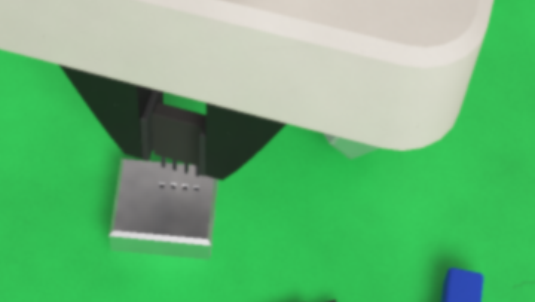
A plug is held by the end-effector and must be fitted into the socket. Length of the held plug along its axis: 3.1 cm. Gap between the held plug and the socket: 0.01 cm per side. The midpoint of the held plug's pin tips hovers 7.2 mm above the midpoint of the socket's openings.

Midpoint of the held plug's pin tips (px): (180, 170)
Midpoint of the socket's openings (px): (179, 186)
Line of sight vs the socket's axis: 30 deg
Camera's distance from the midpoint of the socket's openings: 38.2 cm
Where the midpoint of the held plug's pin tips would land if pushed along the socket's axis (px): (180, 182)
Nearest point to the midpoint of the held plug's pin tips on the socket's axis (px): (178, 174)
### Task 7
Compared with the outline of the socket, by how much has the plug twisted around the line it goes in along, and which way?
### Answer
Clockwise, 12°.
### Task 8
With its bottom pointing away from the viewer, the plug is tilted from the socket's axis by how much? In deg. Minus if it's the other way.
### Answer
0
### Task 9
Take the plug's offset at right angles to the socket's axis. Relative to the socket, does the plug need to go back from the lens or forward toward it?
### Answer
Forward toward the lens, 1 mm.
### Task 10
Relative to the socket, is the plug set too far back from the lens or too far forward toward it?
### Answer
Too far back from the lens, 1 mm.
